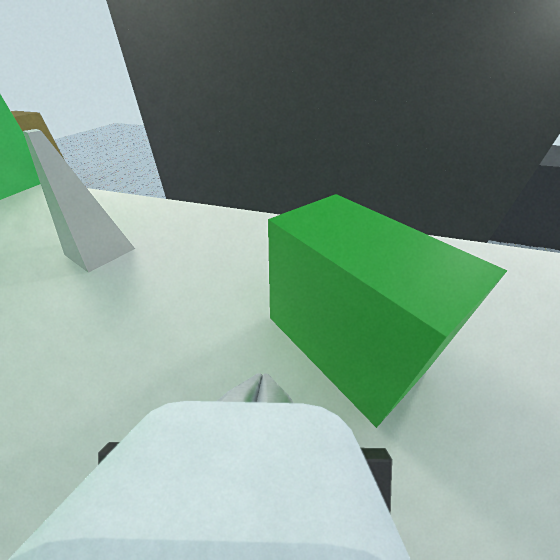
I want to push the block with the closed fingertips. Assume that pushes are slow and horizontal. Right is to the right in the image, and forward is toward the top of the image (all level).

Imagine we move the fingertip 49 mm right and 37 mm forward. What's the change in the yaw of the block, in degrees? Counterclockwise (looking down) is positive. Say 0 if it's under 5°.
0

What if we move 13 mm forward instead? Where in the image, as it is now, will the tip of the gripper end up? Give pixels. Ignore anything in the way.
(263, 364)

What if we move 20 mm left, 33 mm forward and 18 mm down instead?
(239, 353)
